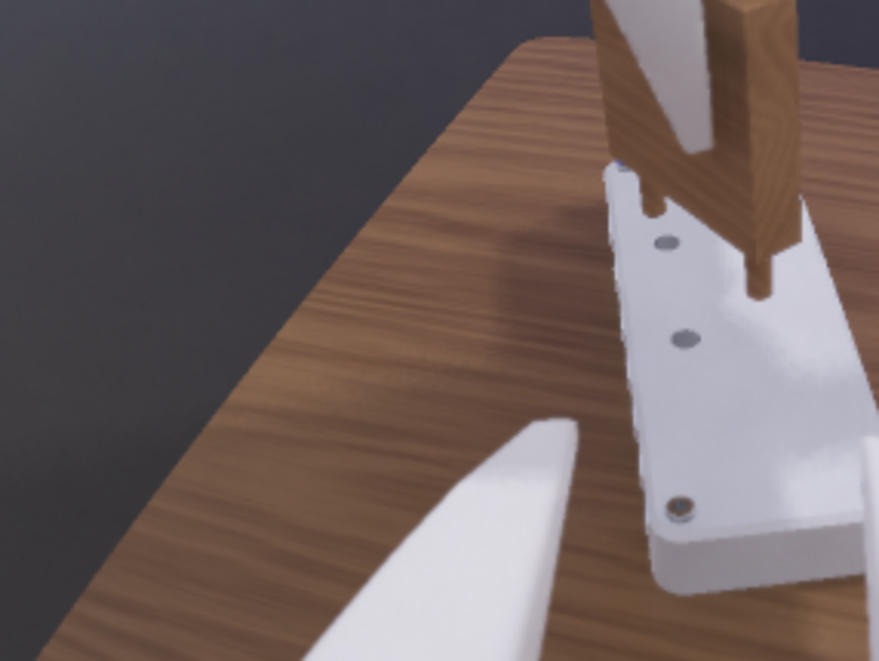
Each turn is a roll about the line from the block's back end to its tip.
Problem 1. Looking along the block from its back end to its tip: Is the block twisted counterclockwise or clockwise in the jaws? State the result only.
counterclockwise
